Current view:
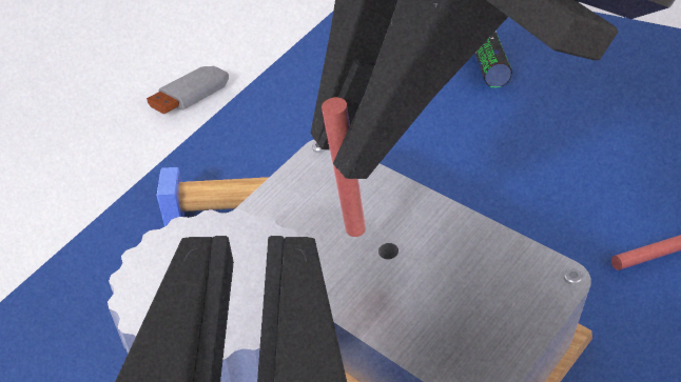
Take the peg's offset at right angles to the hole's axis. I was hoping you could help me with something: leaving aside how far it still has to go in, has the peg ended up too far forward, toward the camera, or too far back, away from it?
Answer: forward

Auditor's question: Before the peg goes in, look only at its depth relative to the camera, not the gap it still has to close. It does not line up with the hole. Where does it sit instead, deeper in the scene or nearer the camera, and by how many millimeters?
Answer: Nearer the camera, 4 mm

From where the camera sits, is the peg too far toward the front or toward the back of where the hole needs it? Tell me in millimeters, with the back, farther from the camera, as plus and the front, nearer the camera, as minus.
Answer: -4 mm

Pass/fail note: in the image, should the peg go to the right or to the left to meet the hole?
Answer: To the right

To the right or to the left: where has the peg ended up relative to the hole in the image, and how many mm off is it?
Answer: To the left, 9 mm
